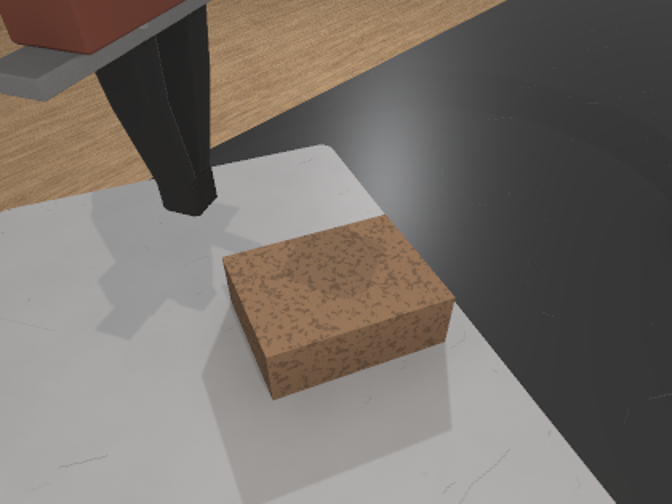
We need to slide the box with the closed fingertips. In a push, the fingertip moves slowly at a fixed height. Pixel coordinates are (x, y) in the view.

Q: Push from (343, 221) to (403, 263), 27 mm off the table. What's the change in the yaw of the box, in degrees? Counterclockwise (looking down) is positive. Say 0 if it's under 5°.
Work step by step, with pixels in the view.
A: In the view, it goes mostly right.
The center of mass is at (333, 299). Projected to the push's height, it's at (333, 289).
The push's line passes above the center of mass.
Pushing right, above the center of mass, turns it clockwise.
Answer: -35
